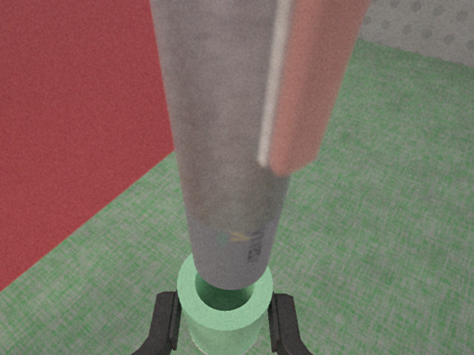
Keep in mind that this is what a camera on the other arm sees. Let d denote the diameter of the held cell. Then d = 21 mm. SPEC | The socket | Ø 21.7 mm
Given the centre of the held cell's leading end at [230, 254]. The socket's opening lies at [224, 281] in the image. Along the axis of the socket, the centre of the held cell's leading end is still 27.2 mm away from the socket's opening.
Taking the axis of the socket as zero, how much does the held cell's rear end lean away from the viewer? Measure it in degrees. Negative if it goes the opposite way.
0.0

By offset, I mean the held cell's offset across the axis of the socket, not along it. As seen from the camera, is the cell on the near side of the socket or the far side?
near

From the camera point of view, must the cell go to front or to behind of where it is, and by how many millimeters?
To behind, 4.3 mm
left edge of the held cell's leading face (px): [193, 253]
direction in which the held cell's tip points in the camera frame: [0.01, 0.60, 0.80]
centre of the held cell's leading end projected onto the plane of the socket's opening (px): [229, 292]
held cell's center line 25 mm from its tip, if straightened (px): [233, 196]
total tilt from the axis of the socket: 0.0°
